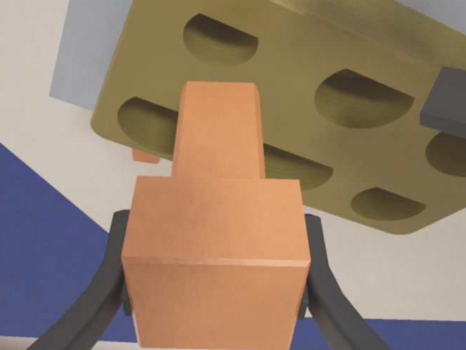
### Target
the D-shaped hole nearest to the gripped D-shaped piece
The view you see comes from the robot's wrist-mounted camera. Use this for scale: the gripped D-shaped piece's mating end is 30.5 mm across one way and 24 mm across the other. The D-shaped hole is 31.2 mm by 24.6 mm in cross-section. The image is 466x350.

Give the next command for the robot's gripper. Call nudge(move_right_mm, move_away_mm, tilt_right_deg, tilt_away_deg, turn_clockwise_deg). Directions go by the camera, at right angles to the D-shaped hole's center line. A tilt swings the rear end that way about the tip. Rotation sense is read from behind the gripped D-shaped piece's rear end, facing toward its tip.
nudge(-3.9, -5.2, -5, 15, 23)
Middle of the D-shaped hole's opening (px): (220, 40)
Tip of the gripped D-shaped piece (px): (220, 100)
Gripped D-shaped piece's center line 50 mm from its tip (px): (217, 197)
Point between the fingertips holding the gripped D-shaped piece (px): (217, 218)
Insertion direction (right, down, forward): [0.12, -0.82, 0.56]
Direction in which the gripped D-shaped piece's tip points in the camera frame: [0.01, -0.67, 0.75]
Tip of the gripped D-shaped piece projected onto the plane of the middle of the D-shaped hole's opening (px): (228, 51)
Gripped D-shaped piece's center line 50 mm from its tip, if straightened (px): (200, 217)
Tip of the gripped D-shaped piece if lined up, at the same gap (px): (211, 90)
